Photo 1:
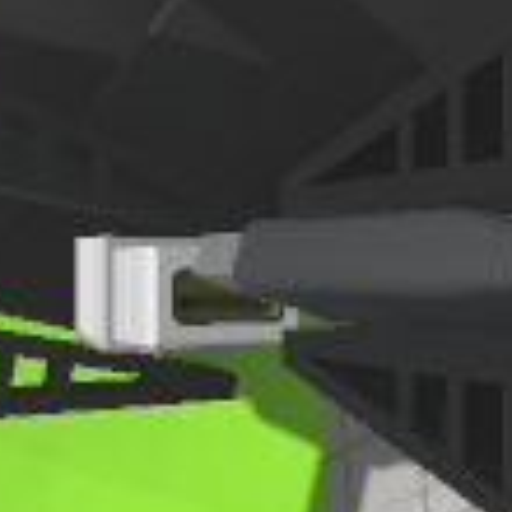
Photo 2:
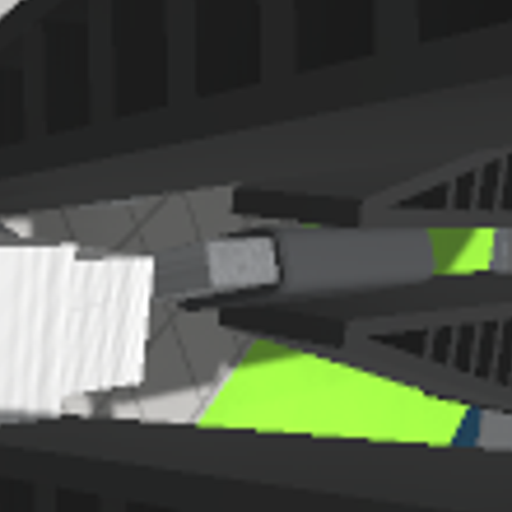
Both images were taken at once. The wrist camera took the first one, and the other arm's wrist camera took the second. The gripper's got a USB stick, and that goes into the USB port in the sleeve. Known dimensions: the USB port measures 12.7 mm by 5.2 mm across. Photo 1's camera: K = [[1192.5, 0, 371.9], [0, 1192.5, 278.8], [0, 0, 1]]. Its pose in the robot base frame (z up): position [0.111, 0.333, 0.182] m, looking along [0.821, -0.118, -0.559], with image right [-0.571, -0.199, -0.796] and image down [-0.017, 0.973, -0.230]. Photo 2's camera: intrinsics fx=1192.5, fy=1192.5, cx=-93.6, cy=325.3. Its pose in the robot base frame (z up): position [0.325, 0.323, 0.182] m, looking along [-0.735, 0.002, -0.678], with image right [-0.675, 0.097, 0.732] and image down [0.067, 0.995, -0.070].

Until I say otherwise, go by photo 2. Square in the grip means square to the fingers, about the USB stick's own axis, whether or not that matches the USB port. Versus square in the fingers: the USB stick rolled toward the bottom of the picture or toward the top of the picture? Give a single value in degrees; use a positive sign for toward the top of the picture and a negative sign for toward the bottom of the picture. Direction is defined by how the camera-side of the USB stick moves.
18

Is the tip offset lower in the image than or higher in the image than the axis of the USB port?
higher

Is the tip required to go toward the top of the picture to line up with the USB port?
no

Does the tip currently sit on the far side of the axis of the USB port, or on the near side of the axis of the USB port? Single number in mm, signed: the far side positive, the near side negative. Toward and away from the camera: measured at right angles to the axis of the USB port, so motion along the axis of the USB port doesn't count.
-3.1

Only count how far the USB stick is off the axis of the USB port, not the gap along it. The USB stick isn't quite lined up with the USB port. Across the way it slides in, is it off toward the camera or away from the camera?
toward

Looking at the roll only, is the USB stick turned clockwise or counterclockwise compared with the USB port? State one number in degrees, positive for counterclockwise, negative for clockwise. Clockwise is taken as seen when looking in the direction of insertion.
-18

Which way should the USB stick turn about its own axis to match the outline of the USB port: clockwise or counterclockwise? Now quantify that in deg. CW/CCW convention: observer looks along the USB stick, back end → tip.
counterclockwise, 18°
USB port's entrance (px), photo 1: (230, 295)
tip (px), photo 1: (246, 272)
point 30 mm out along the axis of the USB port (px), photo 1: (361, 301)
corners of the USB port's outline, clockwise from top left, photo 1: (178, 273), (279, 273), (279, 317), (178, 319)
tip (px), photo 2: (157, 274)
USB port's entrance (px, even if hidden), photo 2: (67, 303)
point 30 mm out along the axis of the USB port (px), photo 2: (239, 289)
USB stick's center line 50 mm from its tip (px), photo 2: (387, 259)
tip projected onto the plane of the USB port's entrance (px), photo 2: (92, 278)
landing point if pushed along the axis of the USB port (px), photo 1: (209, 271)

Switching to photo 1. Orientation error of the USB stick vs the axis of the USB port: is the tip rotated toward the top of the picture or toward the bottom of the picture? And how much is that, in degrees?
0°
